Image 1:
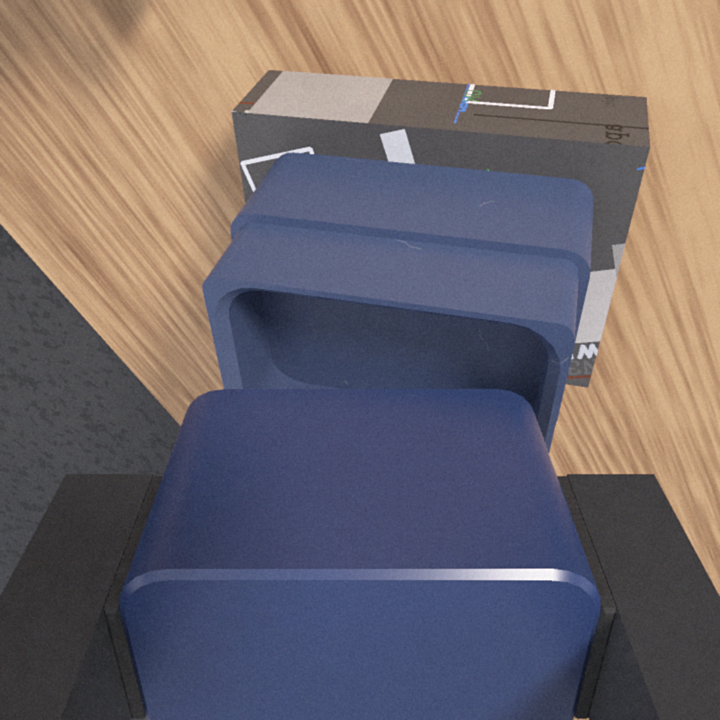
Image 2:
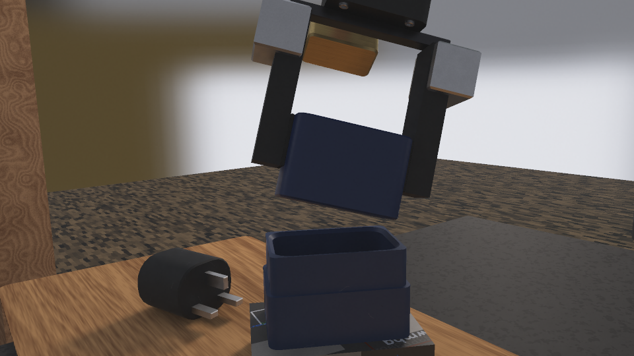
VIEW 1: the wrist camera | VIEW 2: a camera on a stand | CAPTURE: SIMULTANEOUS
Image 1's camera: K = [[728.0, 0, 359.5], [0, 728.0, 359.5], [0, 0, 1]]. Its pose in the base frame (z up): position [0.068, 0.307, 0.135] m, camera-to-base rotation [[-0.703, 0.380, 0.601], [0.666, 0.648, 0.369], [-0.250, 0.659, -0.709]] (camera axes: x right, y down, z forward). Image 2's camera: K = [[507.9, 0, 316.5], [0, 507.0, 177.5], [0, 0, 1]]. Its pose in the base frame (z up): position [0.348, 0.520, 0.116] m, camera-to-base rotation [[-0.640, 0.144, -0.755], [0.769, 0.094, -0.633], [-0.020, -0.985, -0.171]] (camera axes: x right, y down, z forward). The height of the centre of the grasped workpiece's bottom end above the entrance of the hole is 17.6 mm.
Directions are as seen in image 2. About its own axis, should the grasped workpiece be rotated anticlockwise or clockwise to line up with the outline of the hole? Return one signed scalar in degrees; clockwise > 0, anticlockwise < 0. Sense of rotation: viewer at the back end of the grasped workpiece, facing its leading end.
0
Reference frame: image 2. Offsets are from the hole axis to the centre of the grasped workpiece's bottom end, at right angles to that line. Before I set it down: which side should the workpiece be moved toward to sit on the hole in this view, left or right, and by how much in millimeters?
Left, 1.1 millimeters
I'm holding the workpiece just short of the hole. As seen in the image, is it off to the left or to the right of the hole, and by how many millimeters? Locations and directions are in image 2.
To the right, 1.1 mm
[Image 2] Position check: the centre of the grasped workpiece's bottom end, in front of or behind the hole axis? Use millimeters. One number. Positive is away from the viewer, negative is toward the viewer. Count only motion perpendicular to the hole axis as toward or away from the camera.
-3.2
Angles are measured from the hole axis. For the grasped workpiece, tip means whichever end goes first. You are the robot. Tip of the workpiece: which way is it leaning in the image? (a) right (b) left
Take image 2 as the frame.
b
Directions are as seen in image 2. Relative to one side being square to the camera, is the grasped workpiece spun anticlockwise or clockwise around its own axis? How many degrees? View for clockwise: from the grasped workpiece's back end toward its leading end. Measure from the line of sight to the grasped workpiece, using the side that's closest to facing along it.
11° anticlockwise
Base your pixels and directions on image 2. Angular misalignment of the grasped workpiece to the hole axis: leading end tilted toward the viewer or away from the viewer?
toward
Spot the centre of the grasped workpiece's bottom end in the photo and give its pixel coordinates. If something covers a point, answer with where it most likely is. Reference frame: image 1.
(359,475)
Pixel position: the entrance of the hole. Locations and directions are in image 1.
(379,392)
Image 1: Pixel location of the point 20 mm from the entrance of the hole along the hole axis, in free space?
(352,472)
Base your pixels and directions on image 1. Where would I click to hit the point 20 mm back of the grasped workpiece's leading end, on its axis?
(359,559)
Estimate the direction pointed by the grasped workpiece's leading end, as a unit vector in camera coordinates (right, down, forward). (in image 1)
[0.00, -0.51, 0.86]
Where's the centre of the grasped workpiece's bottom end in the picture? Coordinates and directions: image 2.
(333,207)
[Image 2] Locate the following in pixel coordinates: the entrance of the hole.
(331,240)
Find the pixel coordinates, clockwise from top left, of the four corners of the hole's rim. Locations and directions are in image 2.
(271,233), (378,226), (399,247), (276,255)
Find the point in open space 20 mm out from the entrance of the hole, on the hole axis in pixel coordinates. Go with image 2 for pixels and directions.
(331,201)
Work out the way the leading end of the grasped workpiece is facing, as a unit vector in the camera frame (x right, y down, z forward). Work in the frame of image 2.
[-0.20, 0.98, -0.07]
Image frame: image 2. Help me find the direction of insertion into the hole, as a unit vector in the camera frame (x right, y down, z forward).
[0.02, 0.99, 0.17]
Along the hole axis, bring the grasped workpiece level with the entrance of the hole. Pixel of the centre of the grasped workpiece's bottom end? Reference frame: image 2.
(334,241)
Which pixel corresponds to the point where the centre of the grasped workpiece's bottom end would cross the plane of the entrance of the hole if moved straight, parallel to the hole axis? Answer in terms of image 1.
(382,404)
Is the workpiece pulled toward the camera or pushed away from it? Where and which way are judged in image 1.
pushed
